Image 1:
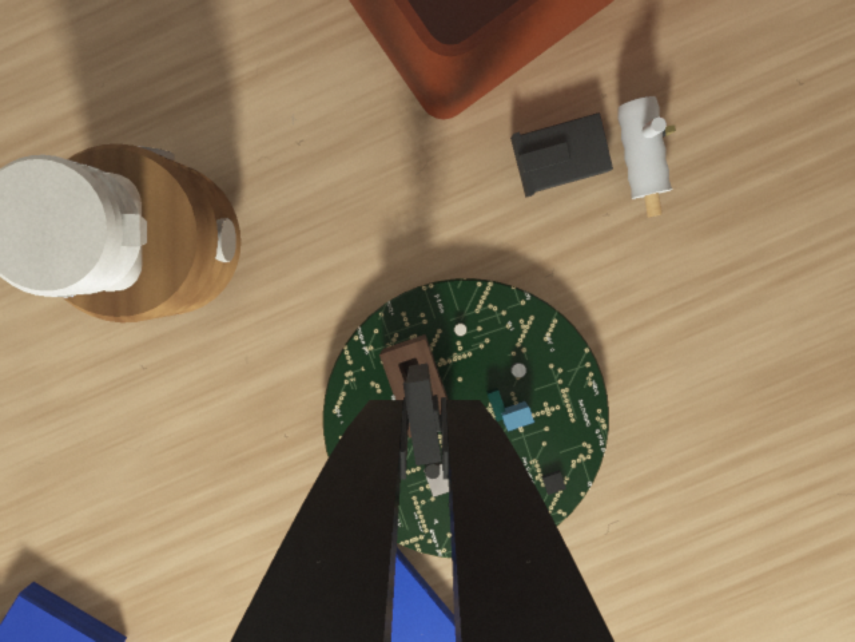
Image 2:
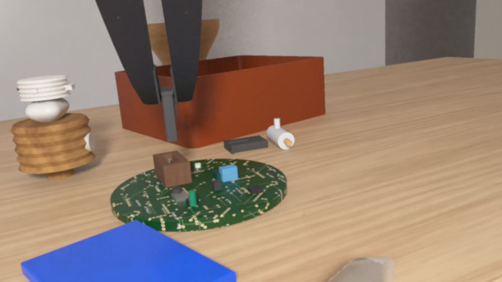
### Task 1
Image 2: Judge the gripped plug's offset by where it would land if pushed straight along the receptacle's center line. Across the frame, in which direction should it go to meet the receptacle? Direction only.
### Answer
left
